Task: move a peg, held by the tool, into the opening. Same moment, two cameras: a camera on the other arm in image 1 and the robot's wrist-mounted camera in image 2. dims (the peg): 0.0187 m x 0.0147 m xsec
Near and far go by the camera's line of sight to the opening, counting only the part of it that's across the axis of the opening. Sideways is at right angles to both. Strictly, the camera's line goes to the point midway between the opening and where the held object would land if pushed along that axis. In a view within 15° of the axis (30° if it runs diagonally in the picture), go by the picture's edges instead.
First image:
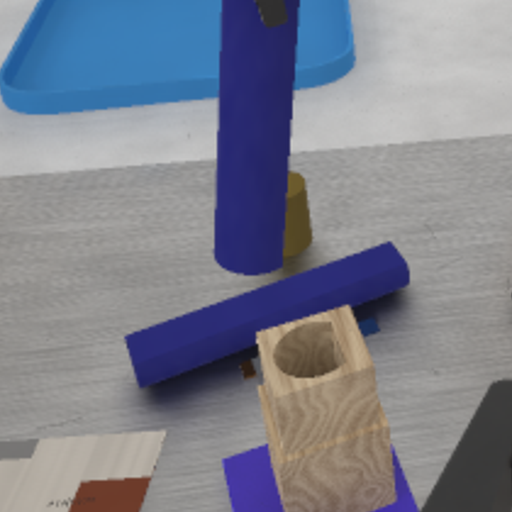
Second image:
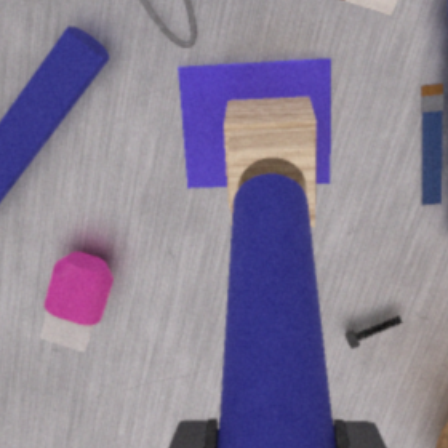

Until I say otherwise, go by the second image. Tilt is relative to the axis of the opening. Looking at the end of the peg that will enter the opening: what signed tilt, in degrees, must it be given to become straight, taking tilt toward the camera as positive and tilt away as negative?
-10°

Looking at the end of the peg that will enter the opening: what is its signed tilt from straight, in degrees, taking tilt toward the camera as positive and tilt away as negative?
10°

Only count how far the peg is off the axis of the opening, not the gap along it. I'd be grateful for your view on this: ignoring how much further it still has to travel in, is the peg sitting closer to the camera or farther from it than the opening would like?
closer
